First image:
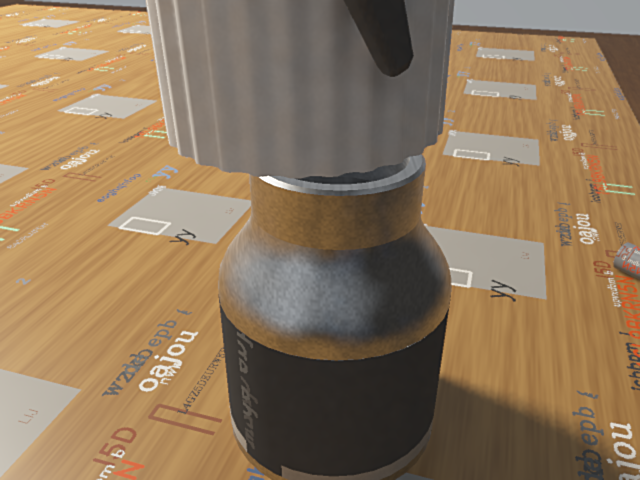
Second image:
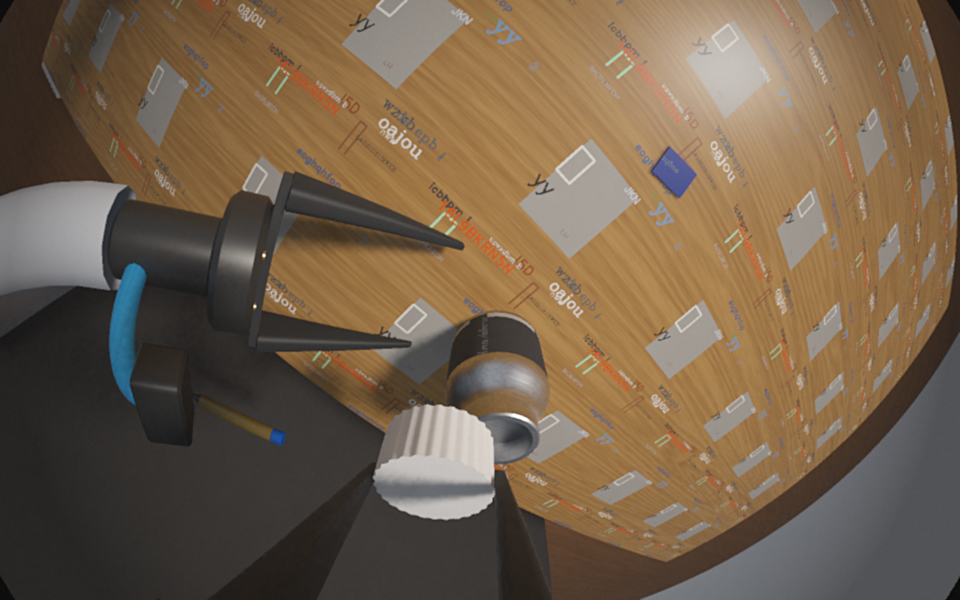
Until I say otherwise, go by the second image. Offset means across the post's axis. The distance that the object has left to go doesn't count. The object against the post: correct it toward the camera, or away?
away

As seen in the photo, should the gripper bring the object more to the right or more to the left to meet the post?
It should bring it more to the right.

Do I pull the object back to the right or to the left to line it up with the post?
right

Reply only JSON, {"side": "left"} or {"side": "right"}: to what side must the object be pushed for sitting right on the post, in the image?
{"side": "right"}
